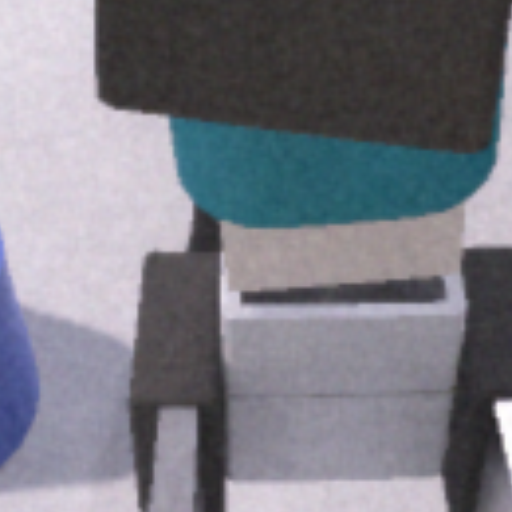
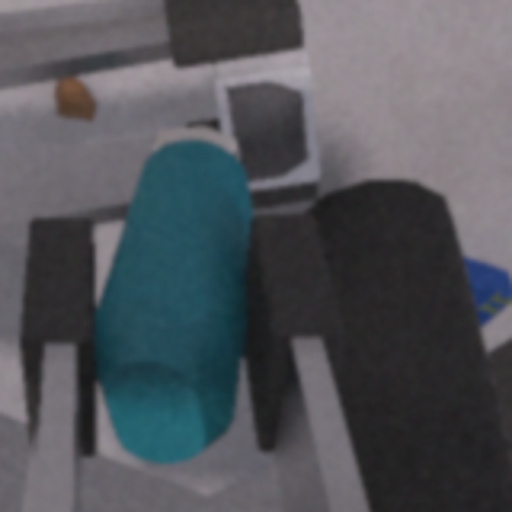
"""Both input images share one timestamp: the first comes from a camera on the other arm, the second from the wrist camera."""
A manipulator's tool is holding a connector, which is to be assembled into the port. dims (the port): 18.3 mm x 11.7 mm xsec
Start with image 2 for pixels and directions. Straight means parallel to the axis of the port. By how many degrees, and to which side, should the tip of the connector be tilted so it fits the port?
8° to the left

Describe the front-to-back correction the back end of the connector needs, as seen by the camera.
Leaning away from the camera

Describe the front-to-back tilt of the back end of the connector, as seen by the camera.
Leaning toward the camera

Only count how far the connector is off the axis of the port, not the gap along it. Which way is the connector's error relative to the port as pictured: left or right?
Left
